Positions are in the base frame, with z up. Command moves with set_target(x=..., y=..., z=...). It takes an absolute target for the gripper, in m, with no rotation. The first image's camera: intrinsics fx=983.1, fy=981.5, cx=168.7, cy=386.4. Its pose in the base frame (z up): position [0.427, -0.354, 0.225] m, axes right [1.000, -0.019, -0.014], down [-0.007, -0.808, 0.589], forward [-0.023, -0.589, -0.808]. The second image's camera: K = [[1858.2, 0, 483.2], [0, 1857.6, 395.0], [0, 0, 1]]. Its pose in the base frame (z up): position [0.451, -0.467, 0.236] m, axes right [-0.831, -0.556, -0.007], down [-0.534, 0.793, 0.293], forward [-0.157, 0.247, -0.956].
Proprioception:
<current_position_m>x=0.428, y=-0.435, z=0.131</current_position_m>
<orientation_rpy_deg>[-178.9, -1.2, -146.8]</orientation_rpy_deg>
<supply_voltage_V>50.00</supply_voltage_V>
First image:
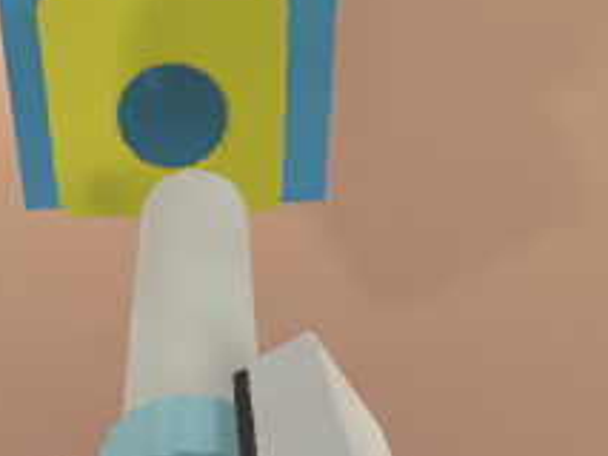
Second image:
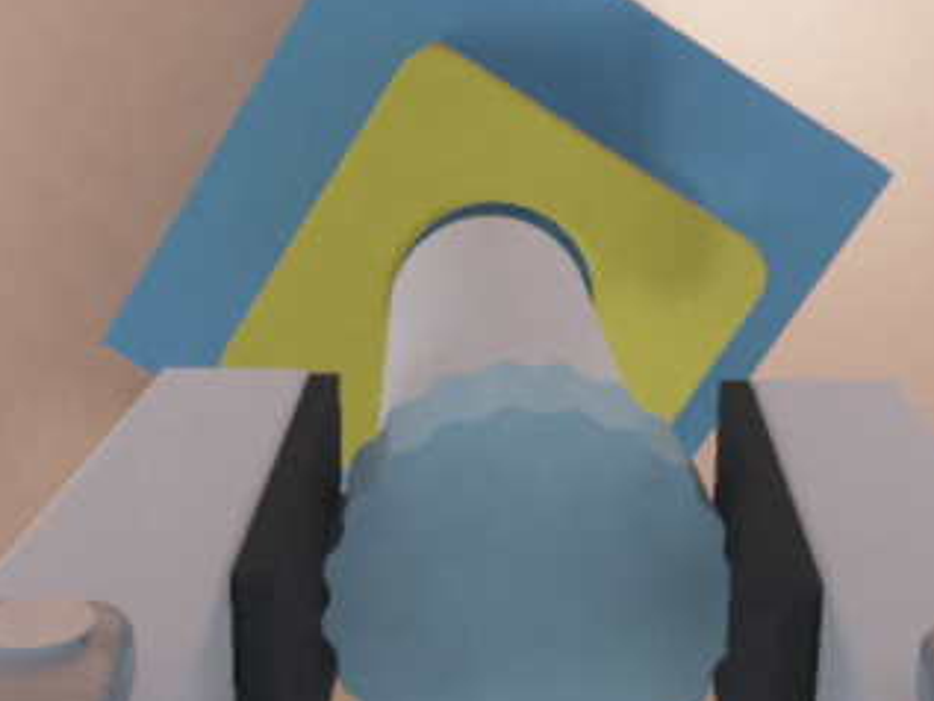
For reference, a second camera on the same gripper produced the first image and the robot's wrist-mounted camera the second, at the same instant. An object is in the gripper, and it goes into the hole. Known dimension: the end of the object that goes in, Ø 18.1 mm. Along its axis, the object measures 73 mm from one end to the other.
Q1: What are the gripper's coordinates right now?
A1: x=0.428, y=-0.435, z=0.131

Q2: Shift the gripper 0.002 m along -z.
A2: set_target(x=0.428, y=-0.435, z=0.129)
